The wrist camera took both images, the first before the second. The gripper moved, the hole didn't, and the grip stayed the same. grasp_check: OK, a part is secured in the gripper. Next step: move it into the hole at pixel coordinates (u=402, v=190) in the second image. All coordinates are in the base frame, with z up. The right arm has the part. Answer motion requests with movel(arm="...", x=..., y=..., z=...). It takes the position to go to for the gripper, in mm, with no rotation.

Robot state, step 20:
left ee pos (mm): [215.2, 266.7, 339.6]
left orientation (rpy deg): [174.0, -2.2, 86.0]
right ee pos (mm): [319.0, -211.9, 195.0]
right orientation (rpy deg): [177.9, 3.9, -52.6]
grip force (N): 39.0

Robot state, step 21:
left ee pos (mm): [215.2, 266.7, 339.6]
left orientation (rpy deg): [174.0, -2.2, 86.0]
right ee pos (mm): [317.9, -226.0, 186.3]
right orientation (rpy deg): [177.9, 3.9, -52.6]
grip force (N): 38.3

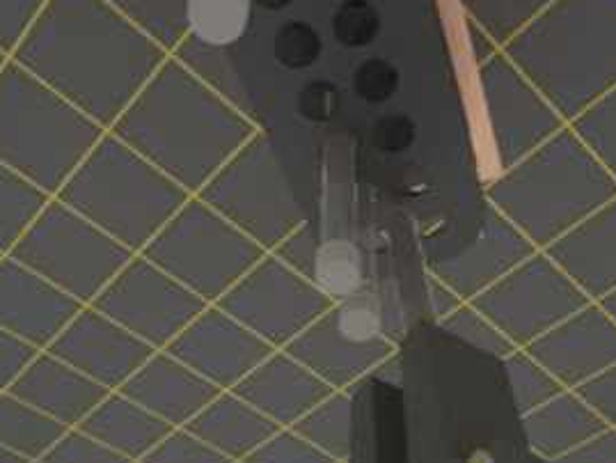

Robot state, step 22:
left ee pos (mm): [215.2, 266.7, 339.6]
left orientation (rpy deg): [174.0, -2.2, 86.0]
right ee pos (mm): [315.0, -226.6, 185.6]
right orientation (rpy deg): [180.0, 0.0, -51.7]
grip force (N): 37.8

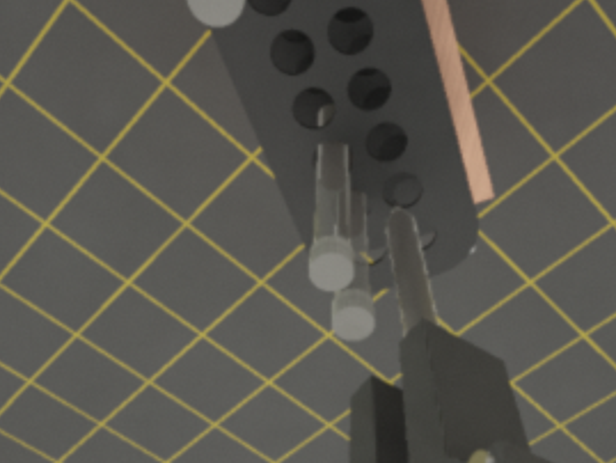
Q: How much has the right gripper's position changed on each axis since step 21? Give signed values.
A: [-2.9, -0.6, -0.7]
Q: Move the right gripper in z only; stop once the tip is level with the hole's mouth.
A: movel(arm="right", x=315.0, y=-226.6, z=184.7)
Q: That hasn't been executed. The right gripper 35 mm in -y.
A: movel(arm="right", x=315.0, y=-261.6, z=185.6)
